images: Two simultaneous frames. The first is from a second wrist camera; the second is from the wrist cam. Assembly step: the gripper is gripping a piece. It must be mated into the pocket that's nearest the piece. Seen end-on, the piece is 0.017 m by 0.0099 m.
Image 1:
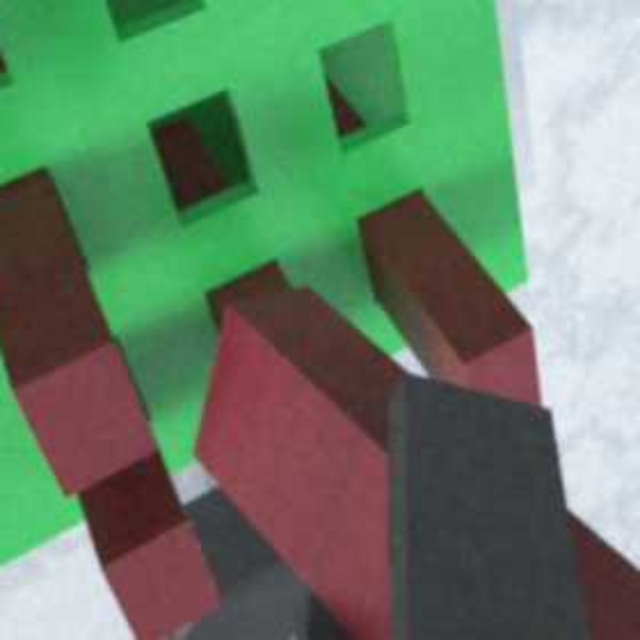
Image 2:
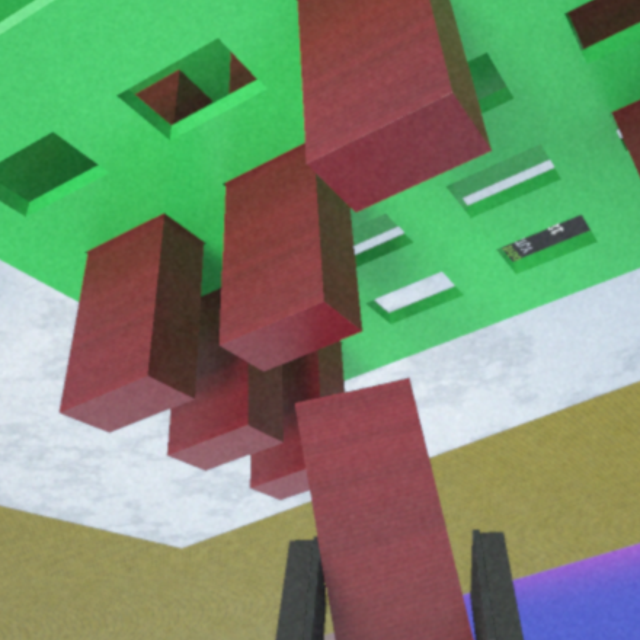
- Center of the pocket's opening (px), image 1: [205, 159]
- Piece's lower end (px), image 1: [250, 368]
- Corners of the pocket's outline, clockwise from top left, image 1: [146, 122], [229, 87], [259, 192], [182, 228]
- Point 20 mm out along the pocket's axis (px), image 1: [264, 257]
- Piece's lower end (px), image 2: [353, 398]
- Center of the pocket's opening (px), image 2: [358, 246]
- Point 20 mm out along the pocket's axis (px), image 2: [368, 340]
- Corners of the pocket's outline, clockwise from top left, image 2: [302, 250], [385, 213], [413, 242], [333, 277]
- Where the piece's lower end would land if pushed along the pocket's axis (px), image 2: [338, 228]
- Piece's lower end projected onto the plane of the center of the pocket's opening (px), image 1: [153, 182]

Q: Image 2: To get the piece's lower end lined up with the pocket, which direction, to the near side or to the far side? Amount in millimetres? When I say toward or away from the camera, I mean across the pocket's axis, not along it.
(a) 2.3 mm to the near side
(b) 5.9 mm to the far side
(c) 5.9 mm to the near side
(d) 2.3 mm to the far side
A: b

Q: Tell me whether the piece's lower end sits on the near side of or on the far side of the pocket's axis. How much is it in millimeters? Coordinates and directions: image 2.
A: 5.9 mm to the near side

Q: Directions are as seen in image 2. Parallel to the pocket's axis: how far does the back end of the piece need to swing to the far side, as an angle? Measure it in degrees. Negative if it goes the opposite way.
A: -12

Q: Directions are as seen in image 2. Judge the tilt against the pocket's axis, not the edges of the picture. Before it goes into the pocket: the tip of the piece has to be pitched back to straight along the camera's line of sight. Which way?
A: Away from the lens

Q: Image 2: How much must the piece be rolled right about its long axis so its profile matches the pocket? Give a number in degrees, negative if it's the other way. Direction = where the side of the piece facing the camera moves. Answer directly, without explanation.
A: -29
